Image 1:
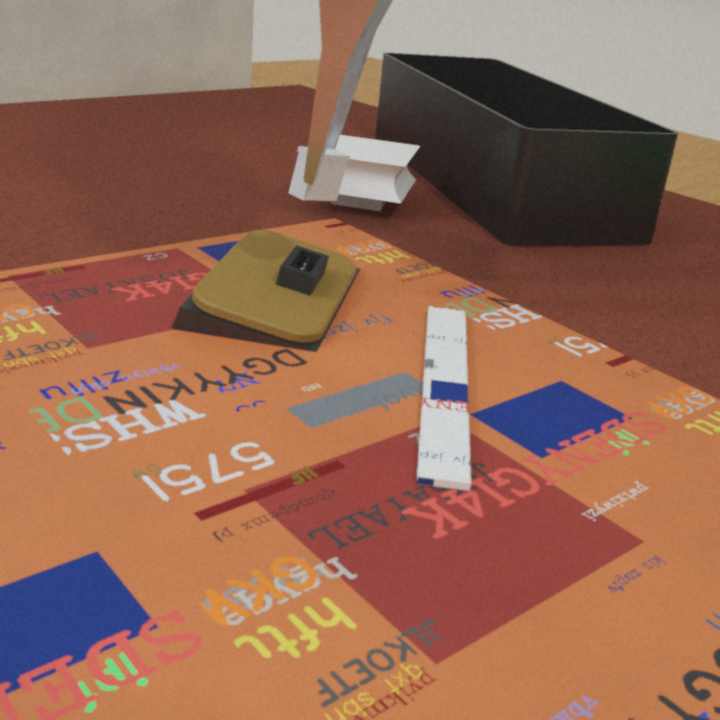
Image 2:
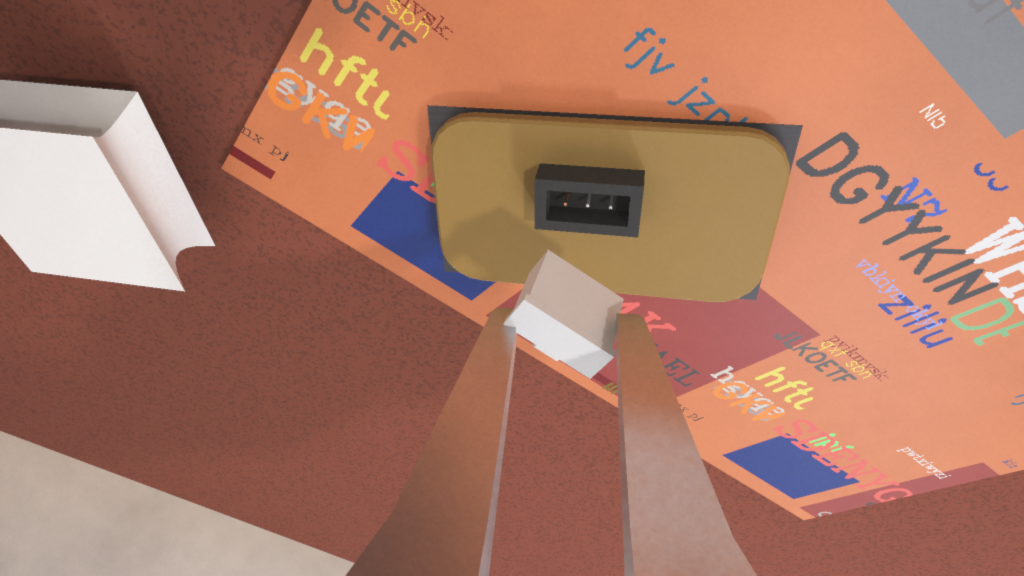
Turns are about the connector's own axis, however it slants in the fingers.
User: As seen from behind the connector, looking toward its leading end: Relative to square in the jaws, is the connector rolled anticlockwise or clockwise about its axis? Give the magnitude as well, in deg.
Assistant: clockwise, 31 deg
